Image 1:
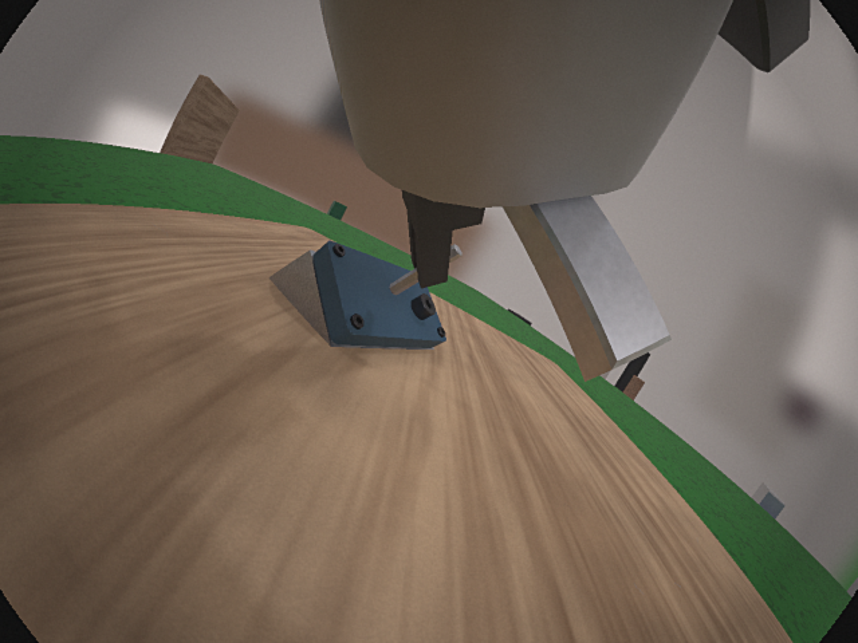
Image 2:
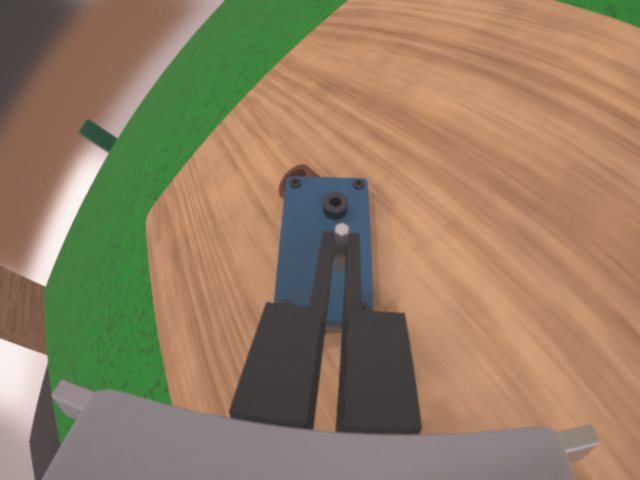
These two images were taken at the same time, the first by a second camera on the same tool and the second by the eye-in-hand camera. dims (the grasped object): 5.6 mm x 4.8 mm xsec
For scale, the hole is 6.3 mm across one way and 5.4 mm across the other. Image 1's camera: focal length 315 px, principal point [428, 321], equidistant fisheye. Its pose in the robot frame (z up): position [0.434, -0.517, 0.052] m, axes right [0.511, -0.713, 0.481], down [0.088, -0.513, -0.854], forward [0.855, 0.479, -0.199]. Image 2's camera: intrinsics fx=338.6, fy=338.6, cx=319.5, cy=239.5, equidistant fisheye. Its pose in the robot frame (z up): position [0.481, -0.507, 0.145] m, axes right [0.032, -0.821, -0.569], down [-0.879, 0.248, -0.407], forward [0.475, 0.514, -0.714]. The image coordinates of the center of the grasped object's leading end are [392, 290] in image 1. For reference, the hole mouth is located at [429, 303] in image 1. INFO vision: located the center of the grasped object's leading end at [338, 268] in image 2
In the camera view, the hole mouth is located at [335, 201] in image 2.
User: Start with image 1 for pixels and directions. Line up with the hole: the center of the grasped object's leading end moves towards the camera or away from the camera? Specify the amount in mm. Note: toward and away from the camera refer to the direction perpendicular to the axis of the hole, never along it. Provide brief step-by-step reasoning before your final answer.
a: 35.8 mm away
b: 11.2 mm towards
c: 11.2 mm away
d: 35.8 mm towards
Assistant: Image 1: tip at [392, 290], hole at [429, 303]
Image 2: tip at [338, 268], hole at [335, 201]
Let g be the gap along the axis, d the offset away from image 1's camera, and s the offset downward in image 1
s ≈ -14.5 mm
In image 1 it looks -10.8 mm out along the axis: 0.91 g + 0.41 d + 0.02 s = -10.8
In image 2 it looks -29.1 mm out along the axis: 0.57 g + 0.74 d + 0.36 s = -29.1
Solving: g = 4.6 mm, d = -35.8 mm
Answer: a
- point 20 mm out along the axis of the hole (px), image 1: [459, 286]
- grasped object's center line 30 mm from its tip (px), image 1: [449, 255]
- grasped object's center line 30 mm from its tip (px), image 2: [341, 234]
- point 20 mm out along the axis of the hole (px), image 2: [336, 176]
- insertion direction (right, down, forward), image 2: [0.01, 0.48, 0.88]
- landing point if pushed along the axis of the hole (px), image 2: [338, 272]
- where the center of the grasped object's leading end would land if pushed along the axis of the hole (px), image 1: [385, 294]
